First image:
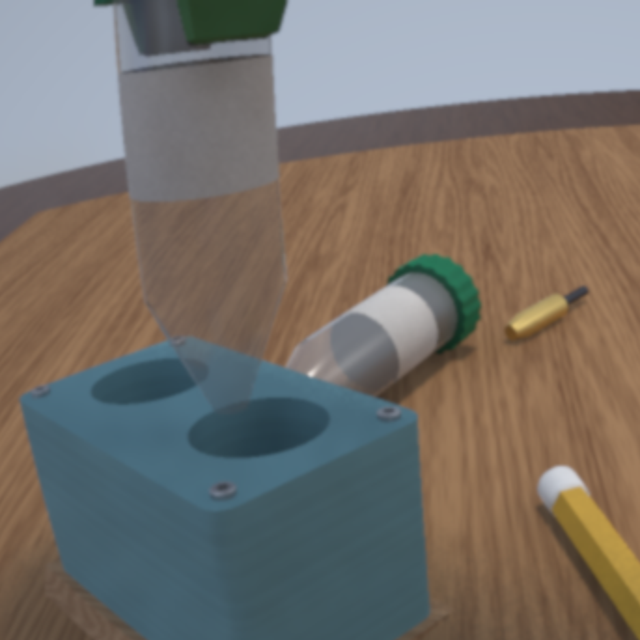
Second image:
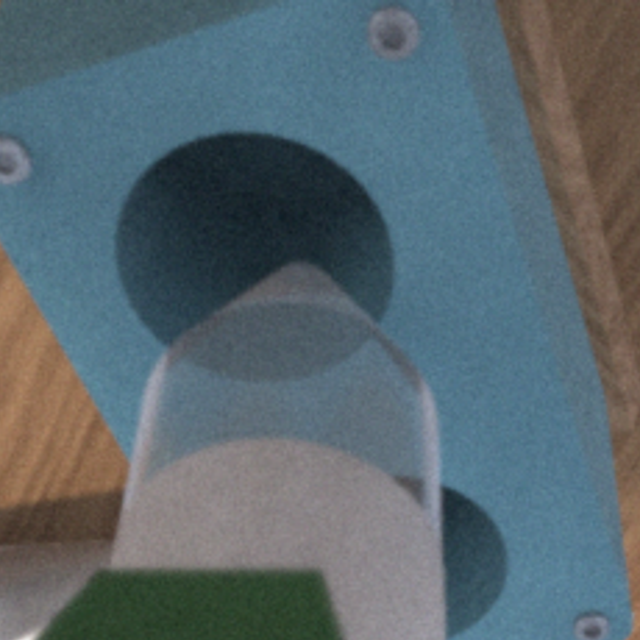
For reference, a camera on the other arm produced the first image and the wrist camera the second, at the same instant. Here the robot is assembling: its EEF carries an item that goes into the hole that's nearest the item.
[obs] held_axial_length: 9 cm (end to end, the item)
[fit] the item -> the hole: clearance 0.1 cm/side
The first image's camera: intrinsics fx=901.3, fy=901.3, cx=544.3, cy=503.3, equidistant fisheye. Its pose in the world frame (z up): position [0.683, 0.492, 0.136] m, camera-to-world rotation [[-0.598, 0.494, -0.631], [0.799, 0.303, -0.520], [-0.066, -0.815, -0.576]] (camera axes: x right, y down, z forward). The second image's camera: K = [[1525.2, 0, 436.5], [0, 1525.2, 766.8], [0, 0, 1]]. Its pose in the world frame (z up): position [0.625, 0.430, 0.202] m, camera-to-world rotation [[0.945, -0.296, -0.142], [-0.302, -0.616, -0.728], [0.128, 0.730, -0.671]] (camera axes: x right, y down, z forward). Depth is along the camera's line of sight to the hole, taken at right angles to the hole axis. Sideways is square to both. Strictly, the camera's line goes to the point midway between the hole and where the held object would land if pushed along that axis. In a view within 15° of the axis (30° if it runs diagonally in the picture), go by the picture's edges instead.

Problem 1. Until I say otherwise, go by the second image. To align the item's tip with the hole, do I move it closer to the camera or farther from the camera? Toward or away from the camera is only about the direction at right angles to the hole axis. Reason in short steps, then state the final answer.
The second image: tip at (302, 293), hole at (255, 265)
The first image: tip at (230, 406), hole at (258, 425)
Let g be the gap along the axis, d the offset away from the second image's camera, and s the offset to the right in the second image
s ≈ 5.1 mm
In the second image it looks 1.9 mm out along the axis: 0.53 g + 0.85 d - 0.02 s = 1.9
In the first image it looks 4.5 mm out along the axis: 0.92 g + 0.39 d - 0.04 s = 4.5
Solving: g = 5.6 mm, d = -1.1 mm
Answer: farther
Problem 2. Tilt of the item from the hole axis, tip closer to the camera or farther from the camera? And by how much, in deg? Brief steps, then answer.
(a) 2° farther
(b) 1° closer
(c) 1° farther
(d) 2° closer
Tip at (302, 293)
30 mm back along its center line: (288, 469)
If it were straight, that would be at (284, 478)
The difference has a component of 9.2 px closer to the camera
At about 8.68 px/mm, that's 9.2 / 8.68 = 1.1 mm
Its back end leans asin(1.1 / 30) = 2° that way, so its tip points farther from the camera
Answer: a
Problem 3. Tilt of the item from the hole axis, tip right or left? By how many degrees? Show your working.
Tip at (302, 293)
30 mm back along its center line: (288, 469)
If it were straight, that would be at (284, 478)
The difference has a component of 2.1 px right
At about 11.09 px/mm, that's 2.1 / 11.09 = 0.2 mm
Its back end leans asin(0.2 / 30) = 0° that way
Answer: 0°
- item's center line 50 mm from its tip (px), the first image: (201, 154)
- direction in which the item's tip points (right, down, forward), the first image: [-0.02, 0.85, 0.52]
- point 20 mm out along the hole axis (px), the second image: (241, 378)
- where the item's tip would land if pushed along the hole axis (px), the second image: (304, 264)
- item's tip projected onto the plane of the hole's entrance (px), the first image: (234, 432)
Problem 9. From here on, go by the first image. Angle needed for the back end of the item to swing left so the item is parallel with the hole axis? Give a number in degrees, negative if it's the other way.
0
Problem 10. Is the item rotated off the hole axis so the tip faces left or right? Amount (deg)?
0°
